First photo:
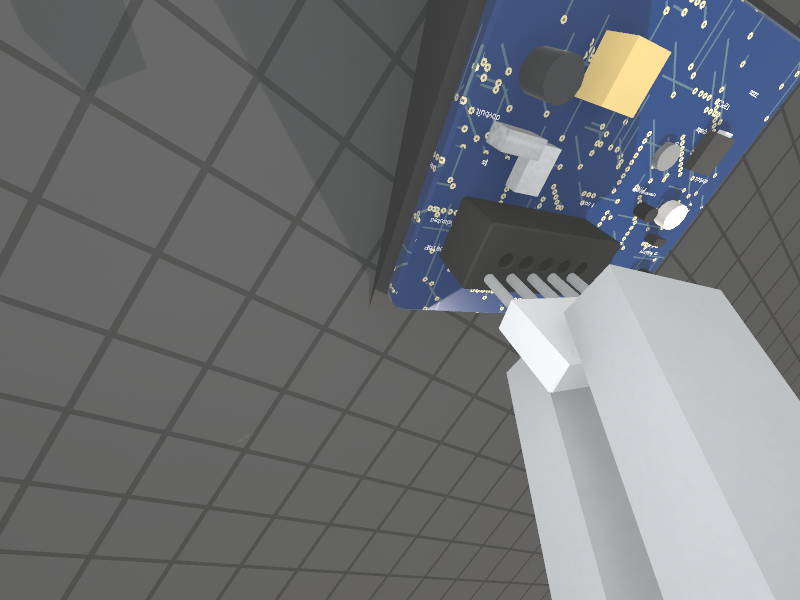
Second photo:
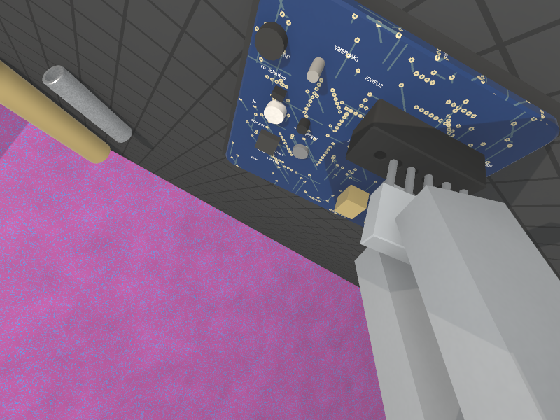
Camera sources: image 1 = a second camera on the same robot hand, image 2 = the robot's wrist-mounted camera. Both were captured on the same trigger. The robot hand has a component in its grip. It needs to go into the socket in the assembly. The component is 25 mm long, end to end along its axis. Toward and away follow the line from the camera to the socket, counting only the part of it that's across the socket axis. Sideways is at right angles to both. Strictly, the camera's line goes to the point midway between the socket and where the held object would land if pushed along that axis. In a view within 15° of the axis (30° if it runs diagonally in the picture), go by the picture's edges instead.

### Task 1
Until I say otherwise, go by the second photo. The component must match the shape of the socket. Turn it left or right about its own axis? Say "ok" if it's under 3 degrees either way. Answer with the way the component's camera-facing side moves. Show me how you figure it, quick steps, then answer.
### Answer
Across its leading end, its midline runs from [390, 160] to [466, 193]
Matched to the socket, that would run from [392, 158] to [463, 195]
So it's rolled about 6° left
Final answer: Right

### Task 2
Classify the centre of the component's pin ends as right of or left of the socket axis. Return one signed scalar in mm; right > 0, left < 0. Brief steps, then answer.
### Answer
Leading end at [428, 176], socket at [412, 172]
Gap along the axis ≈ 1.2 mm
Pushed straight in, it lands at [429, 173]
Its miss has a component of 17.0 px right
Scale that way ≈ 4.14 px/mm
Offset = 17.0 / 4.14 = 4.1 mm
Final answer: 4.1
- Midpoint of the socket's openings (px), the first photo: [546, 265]
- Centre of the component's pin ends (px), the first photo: [531, 277]
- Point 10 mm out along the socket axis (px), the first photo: [578, 295]
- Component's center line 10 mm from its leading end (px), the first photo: [563, 308]
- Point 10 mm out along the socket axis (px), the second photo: [408, 201]
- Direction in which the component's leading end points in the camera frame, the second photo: [0.33, -0.81, 0.48]
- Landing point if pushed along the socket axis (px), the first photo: [528, 274]

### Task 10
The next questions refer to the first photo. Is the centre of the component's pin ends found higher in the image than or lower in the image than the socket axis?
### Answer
Lower
